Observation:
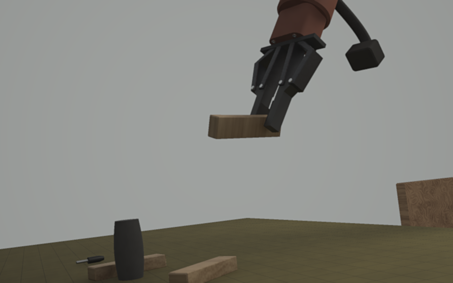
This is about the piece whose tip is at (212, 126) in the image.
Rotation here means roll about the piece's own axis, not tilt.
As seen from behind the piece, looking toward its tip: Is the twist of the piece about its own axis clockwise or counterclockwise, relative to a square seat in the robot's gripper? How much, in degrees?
14° counterclockwise

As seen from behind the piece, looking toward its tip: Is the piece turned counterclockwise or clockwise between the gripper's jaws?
Counterclockwise

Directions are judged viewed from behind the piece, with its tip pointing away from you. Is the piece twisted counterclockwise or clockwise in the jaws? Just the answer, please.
Counterclockwise
